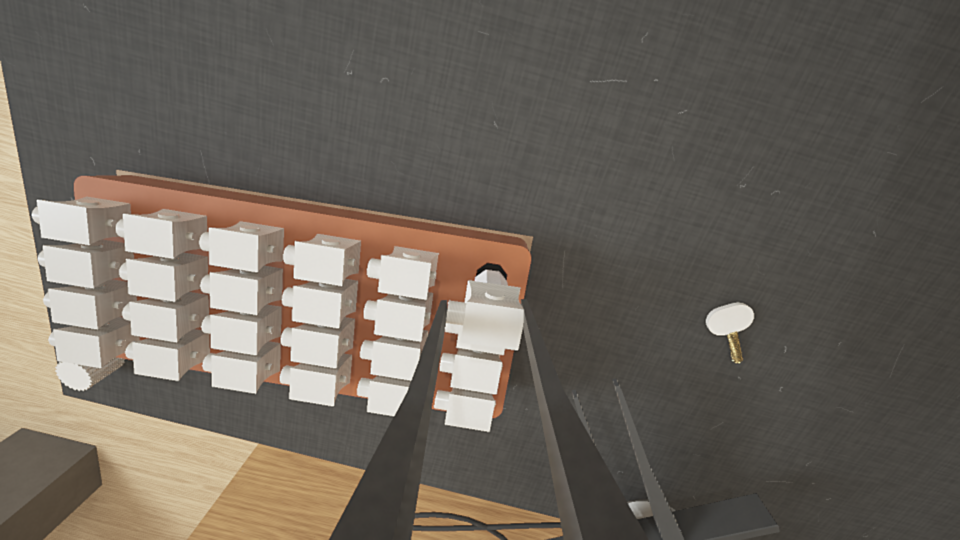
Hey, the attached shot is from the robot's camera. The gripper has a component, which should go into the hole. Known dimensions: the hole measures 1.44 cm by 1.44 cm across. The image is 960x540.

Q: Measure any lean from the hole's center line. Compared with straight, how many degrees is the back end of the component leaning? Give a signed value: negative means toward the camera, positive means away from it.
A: +5°
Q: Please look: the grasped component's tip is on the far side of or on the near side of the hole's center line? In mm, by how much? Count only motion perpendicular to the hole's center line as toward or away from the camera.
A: 0.0 mm
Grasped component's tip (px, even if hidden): [490, 285]
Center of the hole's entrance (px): [491, 278]
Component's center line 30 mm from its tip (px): [492, 314]
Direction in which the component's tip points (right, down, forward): [0.00, -0.33, 0.94]
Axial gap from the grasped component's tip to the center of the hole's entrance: 11.1 mm
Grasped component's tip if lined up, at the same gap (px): [490, 285]
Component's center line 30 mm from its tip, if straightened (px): [488, 308]
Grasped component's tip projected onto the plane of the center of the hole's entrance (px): [490, 278]
